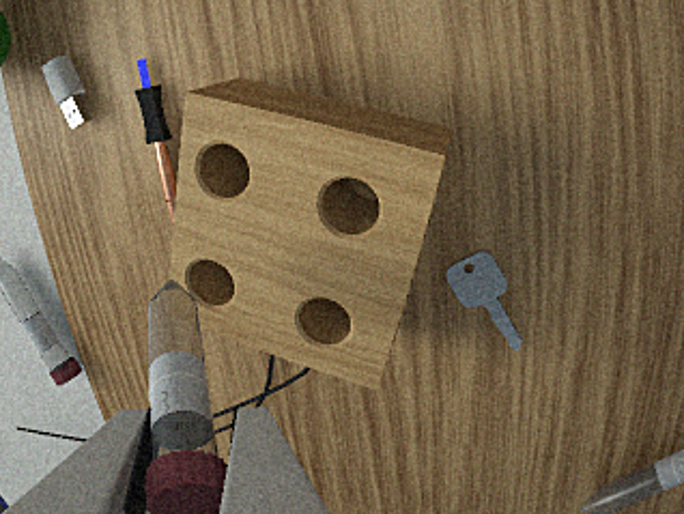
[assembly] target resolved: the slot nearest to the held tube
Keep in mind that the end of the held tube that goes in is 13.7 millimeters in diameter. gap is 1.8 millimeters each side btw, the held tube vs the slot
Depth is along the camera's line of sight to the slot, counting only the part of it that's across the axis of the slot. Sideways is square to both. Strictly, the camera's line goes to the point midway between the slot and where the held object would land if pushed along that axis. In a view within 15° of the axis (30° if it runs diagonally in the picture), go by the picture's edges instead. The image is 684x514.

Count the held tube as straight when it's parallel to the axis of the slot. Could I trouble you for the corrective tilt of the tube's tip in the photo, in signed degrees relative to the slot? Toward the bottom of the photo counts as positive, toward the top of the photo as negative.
+28°
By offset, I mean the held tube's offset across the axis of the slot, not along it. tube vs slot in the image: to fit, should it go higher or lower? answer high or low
low
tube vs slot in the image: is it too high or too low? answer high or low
high
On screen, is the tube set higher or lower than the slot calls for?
higher
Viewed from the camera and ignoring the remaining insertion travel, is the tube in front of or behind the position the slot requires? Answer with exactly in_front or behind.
in_front
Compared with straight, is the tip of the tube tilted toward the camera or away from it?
The tip is tilted 19° away from the camera.
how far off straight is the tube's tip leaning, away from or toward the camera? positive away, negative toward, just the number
+19°
